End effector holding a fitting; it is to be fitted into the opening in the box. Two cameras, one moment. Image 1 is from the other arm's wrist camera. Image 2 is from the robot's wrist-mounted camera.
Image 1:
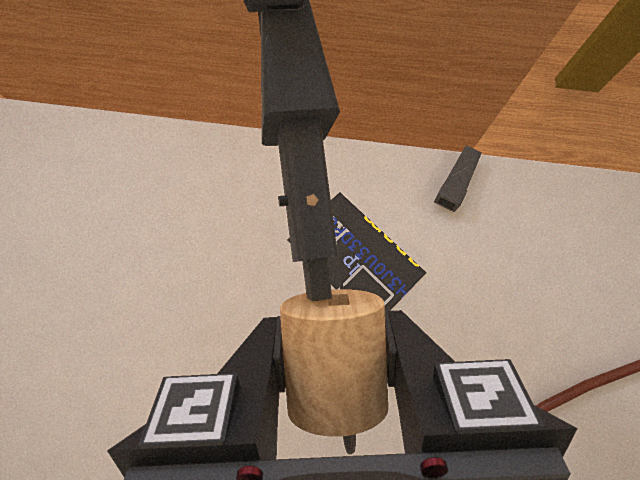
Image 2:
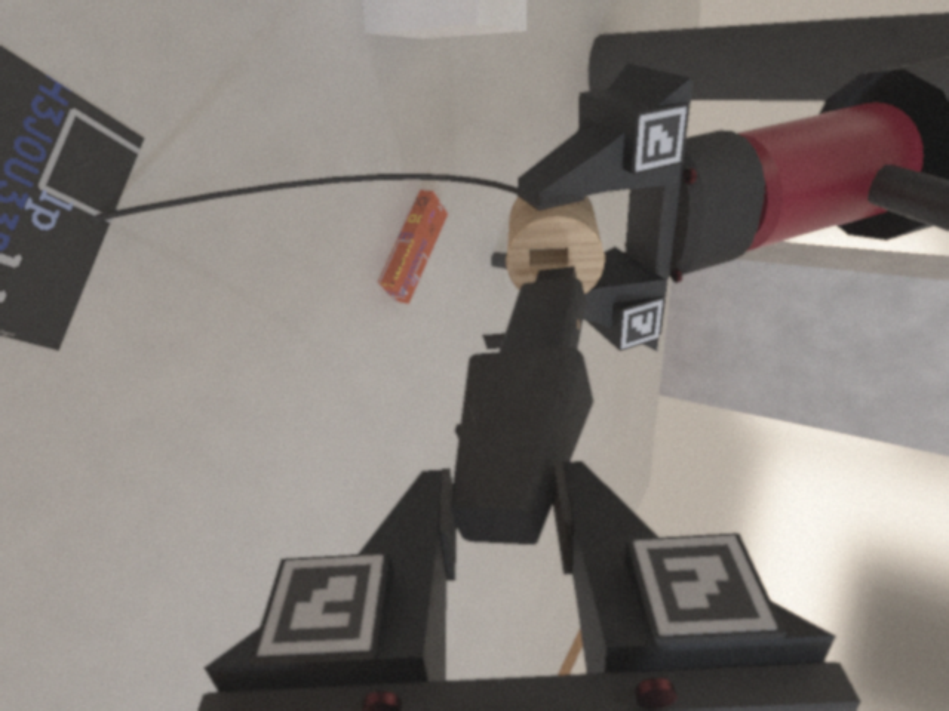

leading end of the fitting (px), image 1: (319, 298)
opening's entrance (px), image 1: (338, 299)
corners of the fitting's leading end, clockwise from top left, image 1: (307, 298), (324, 296), (331, 298), (312, 301)
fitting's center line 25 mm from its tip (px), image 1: (307, 209)
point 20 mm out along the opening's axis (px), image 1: (334, 229)
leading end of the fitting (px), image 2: (558, 275)
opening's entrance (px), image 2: (548, 257)
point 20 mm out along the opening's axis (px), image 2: (550, 290)
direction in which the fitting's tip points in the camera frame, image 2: [0.24, -0.63, 0.74]
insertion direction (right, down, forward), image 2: [0.07, -0.58, 0.81]
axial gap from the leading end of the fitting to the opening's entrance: 0.12 cm
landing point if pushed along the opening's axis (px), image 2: (558, 273)
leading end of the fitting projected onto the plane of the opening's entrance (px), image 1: (319, 303)

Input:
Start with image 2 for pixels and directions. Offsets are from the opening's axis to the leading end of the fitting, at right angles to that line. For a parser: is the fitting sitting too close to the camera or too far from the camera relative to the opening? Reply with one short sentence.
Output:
It is too far from the camera.

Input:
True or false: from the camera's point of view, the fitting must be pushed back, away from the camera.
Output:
False

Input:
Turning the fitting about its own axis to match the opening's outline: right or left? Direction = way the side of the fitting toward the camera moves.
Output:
right

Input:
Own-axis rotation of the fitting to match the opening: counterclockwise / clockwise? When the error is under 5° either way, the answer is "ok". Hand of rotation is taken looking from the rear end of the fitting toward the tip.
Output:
clockwise

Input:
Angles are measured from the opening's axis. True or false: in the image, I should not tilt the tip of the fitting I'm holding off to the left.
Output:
False

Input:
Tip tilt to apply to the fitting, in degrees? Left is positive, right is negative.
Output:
+10.3°

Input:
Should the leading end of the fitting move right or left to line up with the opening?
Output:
left

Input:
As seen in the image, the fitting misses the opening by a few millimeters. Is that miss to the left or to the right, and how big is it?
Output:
To the right, 2.4 mm

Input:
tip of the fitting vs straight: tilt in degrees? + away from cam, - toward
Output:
-3.4°

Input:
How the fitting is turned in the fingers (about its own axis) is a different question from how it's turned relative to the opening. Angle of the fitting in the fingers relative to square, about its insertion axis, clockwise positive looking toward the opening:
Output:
-12.2°

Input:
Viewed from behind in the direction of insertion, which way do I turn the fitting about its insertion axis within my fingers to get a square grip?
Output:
Clockwise

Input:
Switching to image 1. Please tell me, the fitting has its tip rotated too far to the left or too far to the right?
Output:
Too far to the right.

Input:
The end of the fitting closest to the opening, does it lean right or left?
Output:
It leans right.

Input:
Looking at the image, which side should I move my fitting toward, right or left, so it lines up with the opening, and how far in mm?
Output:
Right, 5.5 mm

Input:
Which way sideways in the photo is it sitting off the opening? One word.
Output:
left

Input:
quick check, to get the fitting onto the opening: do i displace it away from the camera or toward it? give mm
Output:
away from the camera, 2.7 mm
